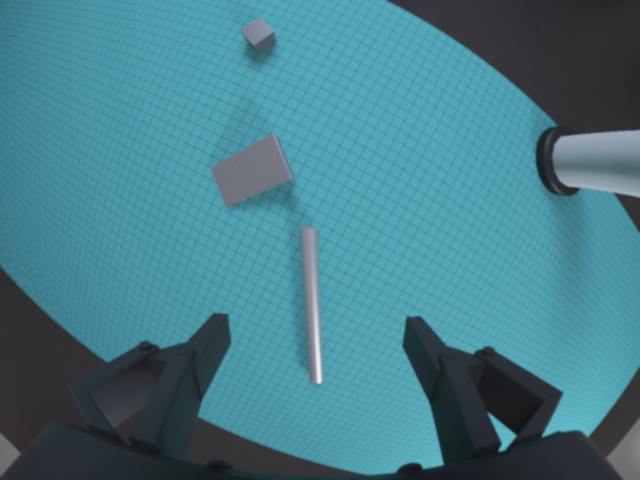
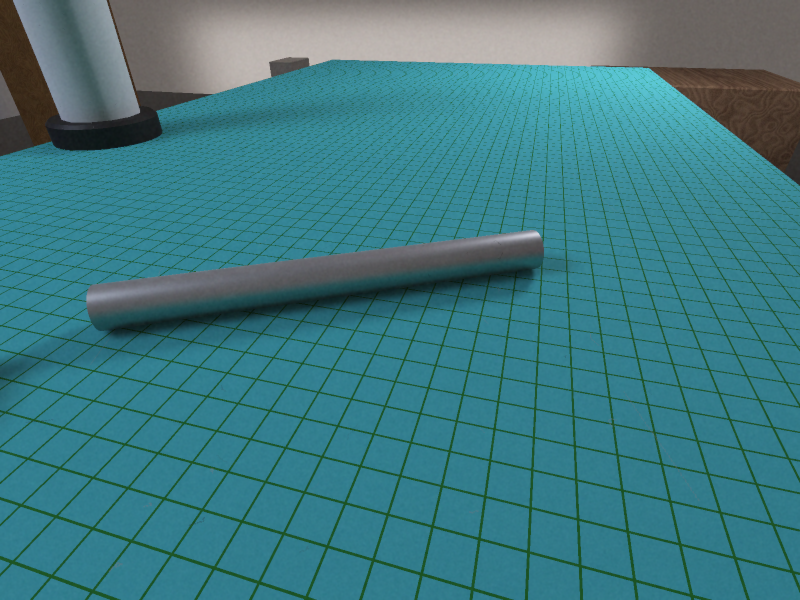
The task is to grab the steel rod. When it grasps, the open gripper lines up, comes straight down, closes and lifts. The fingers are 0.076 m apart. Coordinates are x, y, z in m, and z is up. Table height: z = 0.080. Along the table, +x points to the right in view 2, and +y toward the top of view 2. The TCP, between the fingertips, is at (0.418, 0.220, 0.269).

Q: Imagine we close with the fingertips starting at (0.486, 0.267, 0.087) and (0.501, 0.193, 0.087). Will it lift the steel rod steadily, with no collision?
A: Yes.
